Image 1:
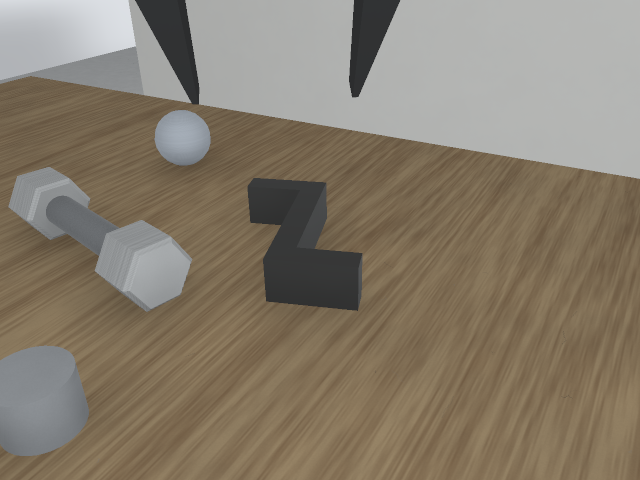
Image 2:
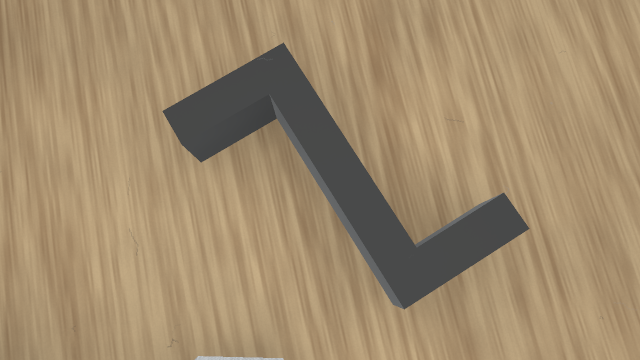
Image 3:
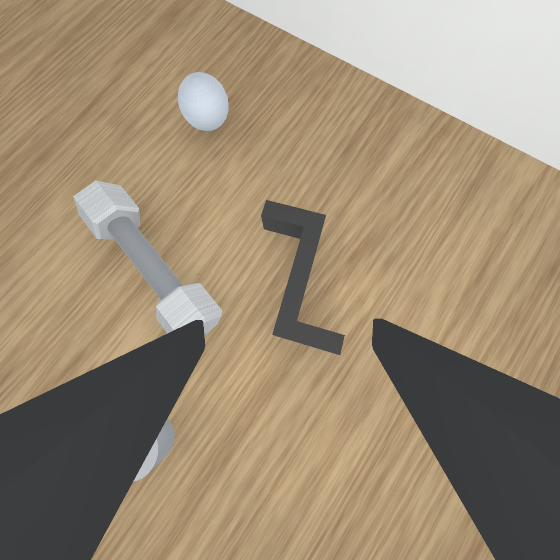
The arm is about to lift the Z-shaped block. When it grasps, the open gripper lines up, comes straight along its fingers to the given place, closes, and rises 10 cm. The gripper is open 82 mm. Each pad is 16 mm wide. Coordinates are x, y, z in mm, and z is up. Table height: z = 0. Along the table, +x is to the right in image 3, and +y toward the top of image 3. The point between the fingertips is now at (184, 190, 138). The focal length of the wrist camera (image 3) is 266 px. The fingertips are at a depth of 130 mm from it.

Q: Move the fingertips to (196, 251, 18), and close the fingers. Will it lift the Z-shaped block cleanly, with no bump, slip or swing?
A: Yes.
